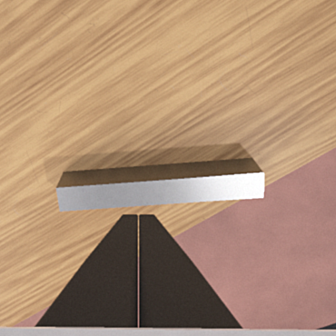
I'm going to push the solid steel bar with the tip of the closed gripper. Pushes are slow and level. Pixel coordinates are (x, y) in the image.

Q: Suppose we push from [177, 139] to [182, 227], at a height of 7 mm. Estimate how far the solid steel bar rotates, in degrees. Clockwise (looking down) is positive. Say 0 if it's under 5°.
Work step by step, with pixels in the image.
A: In the image, it goes mostly down.
The center of mass is at [158, 183].
The push's line passes right of the center of mass.
Pushing down, right of the center of mass, turns it clockwise.
Answer: 44
